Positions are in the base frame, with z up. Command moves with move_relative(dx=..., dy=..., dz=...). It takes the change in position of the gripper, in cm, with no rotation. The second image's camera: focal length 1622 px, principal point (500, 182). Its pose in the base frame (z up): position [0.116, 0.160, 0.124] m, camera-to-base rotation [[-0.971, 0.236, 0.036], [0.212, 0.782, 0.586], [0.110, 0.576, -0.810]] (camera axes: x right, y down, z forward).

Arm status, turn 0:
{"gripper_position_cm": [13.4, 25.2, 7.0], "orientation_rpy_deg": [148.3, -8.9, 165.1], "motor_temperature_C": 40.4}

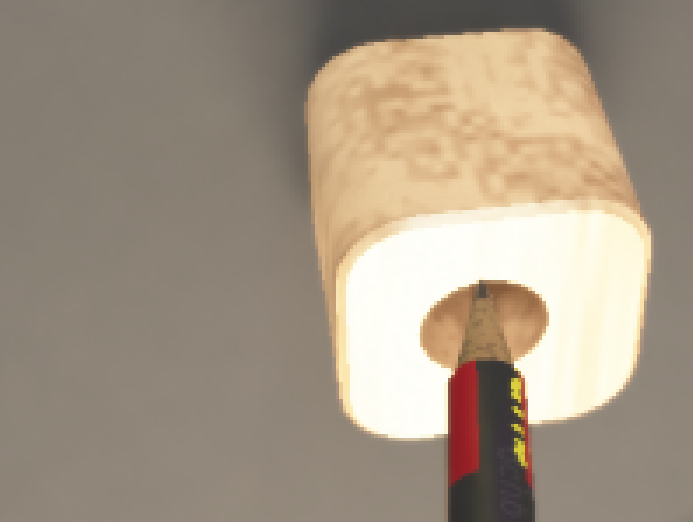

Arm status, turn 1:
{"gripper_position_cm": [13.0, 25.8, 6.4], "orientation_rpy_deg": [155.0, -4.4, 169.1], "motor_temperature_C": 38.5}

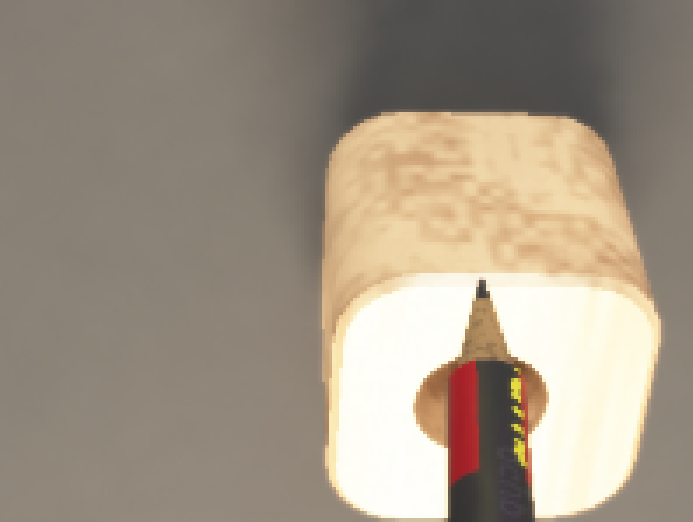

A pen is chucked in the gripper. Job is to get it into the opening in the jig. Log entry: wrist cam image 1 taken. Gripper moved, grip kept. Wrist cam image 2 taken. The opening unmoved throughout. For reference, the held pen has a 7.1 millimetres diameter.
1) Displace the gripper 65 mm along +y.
move_relative(dx=0.0, dy=6.5, dz=0.0)
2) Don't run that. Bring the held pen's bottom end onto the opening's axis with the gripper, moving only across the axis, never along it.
move_relative(dx=0.4, dy=1.5, dz=0.0)
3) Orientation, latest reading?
[155.0, -4.4, 169.1]
